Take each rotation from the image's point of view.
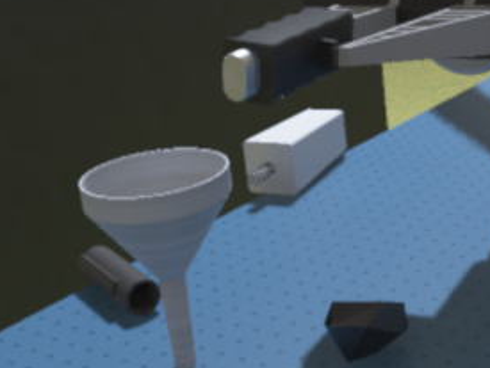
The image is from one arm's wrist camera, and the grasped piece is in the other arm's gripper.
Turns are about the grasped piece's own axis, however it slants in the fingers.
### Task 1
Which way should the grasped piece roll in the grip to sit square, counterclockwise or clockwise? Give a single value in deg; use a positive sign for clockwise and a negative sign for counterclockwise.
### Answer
-7
